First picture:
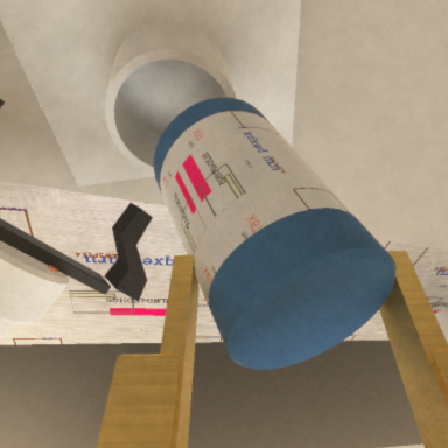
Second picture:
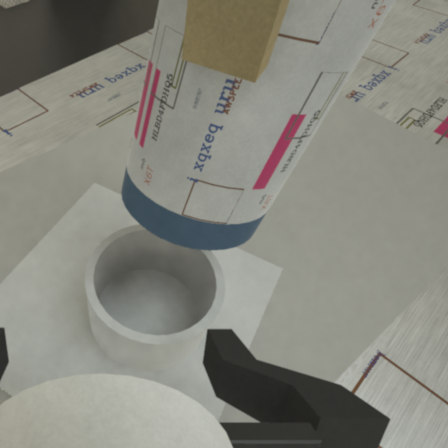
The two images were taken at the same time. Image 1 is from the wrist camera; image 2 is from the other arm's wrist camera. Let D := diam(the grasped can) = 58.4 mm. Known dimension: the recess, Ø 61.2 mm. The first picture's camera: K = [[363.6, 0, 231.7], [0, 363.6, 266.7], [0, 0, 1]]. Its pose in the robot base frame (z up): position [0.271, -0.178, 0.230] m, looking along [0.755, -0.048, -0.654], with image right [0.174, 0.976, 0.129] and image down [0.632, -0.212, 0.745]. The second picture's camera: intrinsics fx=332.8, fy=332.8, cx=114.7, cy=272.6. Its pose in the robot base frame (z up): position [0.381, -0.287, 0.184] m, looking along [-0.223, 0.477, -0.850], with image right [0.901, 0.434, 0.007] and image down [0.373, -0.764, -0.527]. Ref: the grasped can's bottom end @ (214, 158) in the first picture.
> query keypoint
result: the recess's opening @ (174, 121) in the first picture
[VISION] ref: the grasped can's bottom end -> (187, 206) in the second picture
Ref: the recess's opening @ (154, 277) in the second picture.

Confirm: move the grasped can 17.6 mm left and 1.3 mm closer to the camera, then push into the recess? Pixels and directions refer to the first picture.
Not yet. Tilt the grasped can's rear end 14 degrees left, pivoting on its leading end. Then make that move, and push it straight in.
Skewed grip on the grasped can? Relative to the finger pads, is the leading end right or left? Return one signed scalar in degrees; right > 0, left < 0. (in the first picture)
-21
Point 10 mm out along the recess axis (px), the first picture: (174, 131)
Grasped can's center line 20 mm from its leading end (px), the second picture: (203, 163)
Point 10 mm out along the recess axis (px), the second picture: (156, 266)
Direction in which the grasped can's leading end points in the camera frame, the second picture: [-0.16, 0.67, 0.73]
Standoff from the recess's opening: 36.2 mm
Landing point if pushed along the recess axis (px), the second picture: (174, 254)
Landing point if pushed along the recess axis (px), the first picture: (207, 121)
